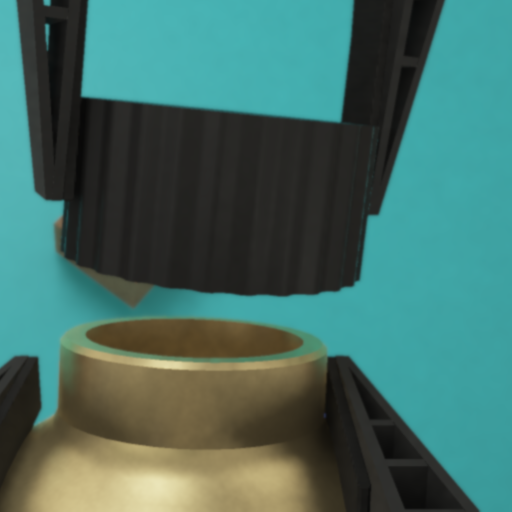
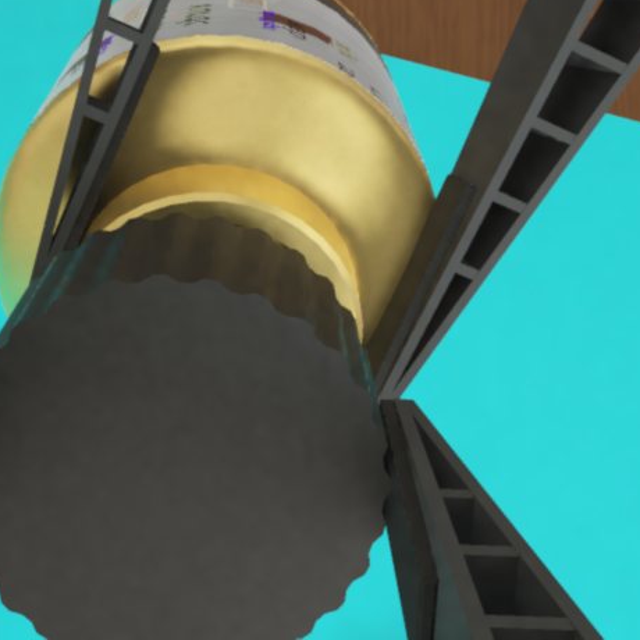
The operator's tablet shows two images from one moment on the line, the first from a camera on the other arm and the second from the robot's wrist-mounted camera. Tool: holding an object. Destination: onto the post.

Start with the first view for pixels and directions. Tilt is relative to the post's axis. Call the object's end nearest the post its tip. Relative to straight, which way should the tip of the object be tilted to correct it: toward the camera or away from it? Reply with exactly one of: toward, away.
toward
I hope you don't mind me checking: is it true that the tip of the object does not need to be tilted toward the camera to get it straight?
No
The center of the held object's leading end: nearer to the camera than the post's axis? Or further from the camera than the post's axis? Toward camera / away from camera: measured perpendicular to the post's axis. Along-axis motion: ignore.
Further
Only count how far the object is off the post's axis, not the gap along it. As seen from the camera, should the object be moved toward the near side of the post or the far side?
near
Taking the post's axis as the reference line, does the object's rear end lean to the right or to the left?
Right
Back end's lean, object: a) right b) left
a
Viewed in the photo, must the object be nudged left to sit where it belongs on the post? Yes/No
Yes
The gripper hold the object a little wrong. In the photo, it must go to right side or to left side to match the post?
Left side
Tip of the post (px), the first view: [195, 335]
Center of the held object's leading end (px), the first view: [211, 259]
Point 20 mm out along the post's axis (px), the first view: [200, 215]
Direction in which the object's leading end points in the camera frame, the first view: [-0.10, 0.99, 0.14]
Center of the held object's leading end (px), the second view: [183, 393]
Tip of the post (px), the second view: [210, 336]
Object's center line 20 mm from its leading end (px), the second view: [171, 465]
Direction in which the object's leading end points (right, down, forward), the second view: [0.02, -0.28, 0.96]
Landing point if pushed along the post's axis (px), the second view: [189, 346]
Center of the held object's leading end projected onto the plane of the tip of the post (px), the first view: [208, 333]
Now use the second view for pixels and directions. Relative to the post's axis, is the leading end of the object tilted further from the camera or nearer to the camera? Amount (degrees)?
Further, 7°
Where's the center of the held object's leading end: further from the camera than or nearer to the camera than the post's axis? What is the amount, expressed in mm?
Further, 1.9 mm
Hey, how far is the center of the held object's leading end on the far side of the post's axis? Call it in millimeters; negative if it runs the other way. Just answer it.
1.9
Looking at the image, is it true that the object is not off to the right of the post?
Yes
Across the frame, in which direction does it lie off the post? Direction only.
left
